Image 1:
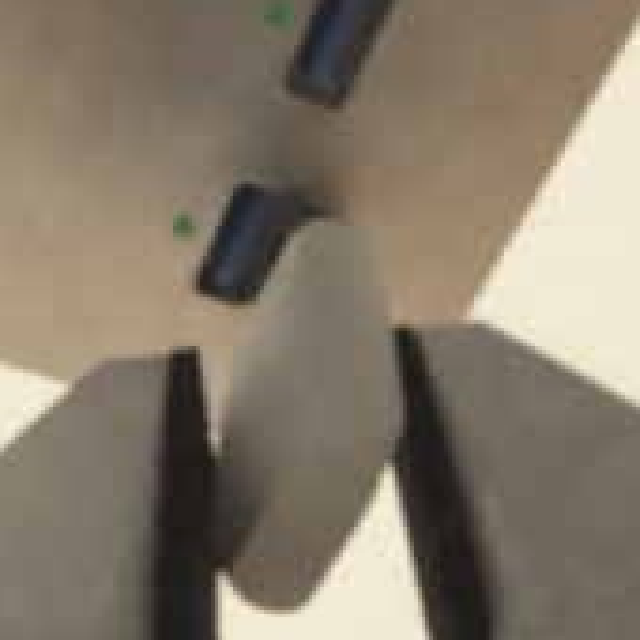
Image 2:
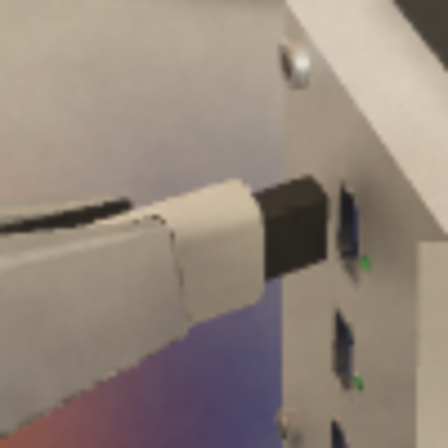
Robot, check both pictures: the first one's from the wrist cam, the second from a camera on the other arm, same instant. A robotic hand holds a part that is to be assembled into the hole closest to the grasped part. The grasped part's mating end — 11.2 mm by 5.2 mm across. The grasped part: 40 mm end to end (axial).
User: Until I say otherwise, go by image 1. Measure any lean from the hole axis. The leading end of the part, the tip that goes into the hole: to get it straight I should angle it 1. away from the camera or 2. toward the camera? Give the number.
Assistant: 2
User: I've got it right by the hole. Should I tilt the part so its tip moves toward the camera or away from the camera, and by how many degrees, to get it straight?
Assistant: Tip toward the camera, 4°
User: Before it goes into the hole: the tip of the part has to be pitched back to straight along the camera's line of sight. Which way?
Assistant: Toward the lens
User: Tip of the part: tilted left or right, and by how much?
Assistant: Right by 5°
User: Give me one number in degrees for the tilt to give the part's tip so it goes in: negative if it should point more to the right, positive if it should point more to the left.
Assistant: +5°
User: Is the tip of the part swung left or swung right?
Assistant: It's swung right.
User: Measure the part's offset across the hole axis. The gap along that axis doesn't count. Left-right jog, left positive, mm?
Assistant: 5 mm
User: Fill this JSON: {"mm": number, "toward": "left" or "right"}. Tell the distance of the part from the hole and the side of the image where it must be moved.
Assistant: {"mm": 5, "toward": "left"}
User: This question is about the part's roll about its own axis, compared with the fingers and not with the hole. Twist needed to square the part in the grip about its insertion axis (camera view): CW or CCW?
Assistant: CCW
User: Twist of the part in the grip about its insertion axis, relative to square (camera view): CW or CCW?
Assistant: CW
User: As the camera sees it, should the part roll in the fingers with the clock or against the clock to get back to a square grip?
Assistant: against the clock
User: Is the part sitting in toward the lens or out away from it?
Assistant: out
